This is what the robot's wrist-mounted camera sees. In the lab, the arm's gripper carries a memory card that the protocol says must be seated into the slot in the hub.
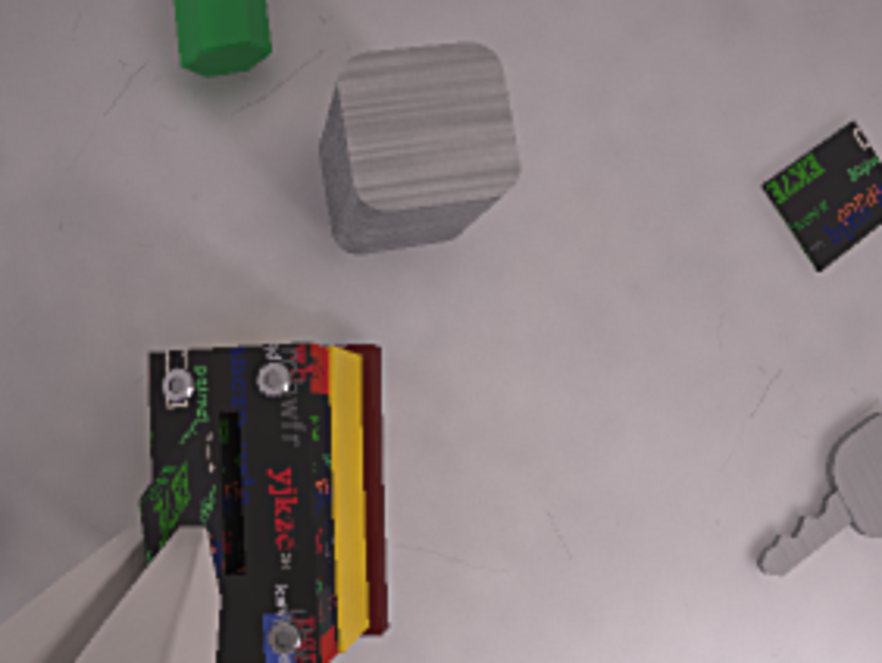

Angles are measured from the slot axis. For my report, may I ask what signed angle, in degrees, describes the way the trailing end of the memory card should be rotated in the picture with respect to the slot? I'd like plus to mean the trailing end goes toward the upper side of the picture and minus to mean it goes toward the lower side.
+17°
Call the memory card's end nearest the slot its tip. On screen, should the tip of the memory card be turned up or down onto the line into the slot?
down
